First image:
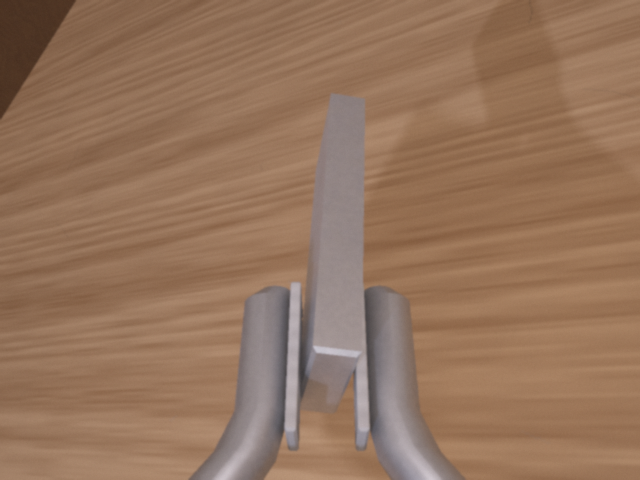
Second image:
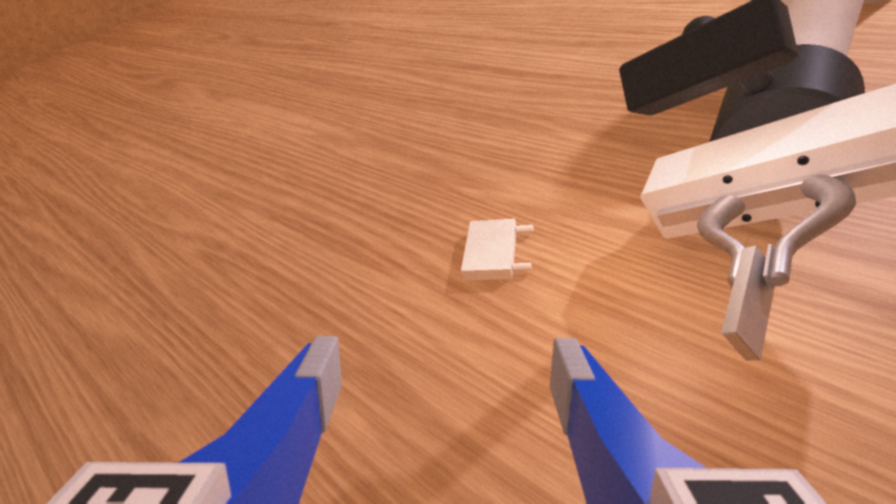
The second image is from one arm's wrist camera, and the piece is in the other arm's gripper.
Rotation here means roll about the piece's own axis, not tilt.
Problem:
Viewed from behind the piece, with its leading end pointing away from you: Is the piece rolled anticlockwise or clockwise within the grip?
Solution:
Clockwise
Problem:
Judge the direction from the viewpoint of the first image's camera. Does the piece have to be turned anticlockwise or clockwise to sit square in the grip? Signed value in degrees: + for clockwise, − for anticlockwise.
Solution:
-9
